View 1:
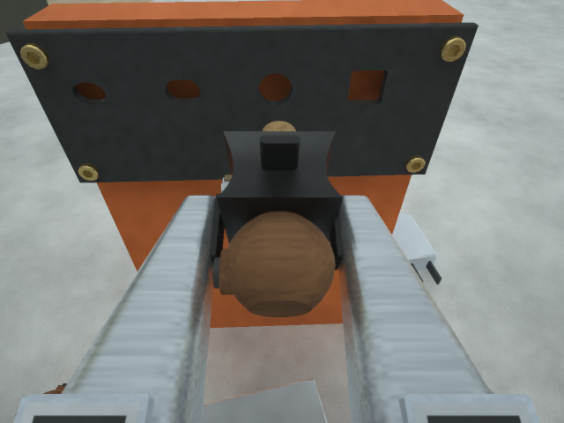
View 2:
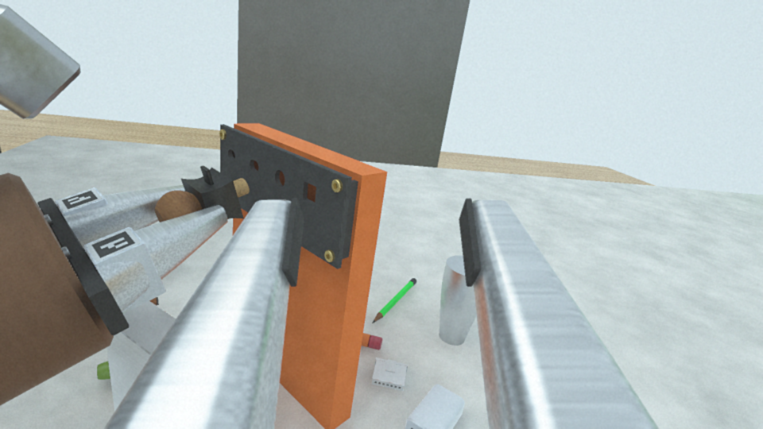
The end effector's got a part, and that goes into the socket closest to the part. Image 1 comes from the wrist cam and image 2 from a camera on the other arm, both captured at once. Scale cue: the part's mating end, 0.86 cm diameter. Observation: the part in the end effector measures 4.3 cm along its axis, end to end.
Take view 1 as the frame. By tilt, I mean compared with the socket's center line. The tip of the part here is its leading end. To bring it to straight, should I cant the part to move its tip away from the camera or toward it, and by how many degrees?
Tip away from the camera, 16°
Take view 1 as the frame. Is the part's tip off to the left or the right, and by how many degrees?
The right, 3°
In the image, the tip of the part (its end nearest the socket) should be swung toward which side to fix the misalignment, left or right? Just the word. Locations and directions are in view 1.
left
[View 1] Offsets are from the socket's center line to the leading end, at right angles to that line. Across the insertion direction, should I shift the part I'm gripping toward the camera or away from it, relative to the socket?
I should shift it toward the camera.
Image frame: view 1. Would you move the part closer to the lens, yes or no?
Yes
